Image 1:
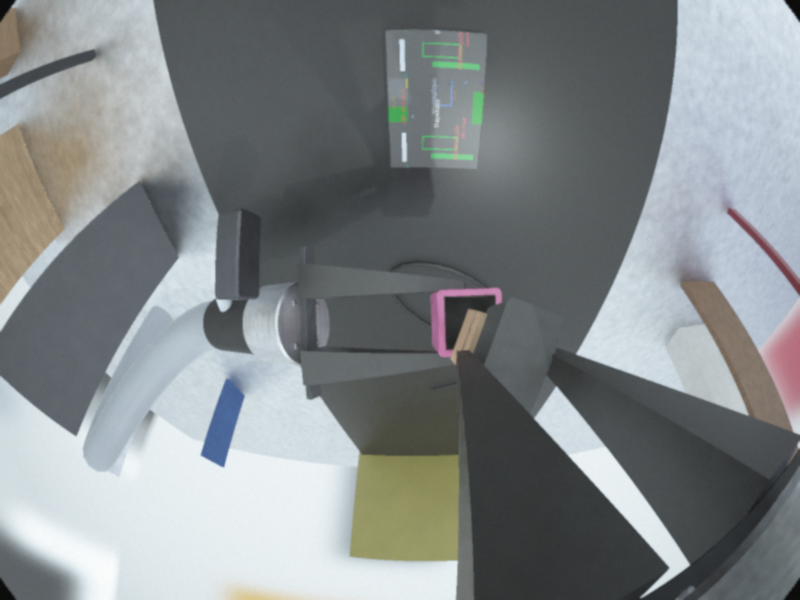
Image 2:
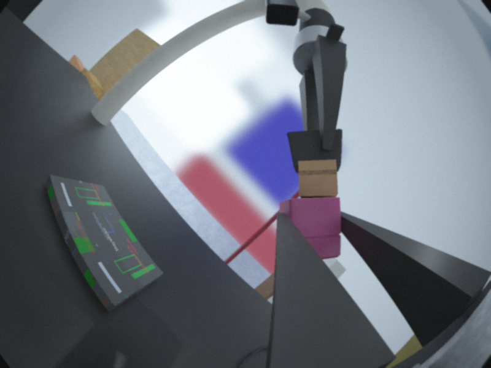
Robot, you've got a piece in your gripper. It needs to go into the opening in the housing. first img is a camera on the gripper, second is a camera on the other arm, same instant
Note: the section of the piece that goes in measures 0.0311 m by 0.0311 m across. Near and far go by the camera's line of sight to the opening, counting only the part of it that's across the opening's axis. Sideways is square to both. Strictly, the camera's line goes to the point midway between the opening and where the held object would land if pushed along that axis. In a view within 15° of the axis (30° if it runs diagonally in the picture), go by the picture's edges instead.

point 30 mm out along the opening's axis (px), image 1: (484, 325)
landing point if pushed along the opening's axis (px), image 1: (481, 341)
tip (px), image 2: (318, 198)
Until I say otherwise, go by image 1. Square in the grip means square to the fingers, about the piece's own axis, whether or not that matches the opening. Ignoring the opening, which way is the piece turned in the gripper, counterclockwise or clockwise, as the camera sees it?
It's turned clockwise in the gripper.
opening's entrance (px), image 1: (471, 322)
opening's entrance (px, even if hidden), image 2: (307, 200)
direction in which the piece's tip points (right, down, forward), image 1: [-0.02, -0.03, 1.00]
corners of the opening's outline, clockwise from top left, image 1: (444, 297), (494, 295), (496, 346), (446, 349)
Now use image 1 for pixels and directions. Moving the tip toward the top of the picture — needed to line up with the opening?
yes
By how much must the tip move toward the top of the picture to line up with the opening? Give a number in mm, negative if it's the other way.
+11.8
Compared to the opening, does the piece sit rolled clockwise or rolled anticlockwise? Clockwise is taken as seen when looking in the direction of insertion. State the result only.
clockwise
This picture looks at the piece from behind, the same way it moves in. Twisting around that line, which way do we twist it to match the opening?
Counterclockwise.
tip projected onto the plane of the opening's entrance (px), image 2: (318, 200)
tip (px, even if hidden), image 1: (482, 341)
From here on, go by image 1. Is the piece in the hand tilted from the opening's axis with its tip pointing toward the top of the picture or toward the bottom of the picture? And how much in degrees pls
up, 3°
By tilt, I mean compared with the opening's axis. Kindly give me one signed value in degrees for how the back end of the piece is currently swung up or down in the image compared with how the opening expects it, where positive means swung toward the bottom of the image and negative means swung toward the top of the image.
+3°
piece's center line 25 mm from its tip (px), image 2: (317, 170)
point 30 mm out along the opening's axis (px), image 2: (305, 163)
